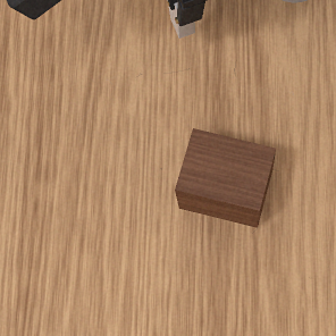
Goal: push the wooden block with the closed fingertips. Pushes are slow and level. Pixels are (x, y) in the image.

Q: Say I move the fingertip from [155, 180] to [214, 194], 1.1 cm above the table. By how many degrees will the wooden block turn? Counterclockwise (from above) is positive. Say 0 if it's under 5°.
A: 37
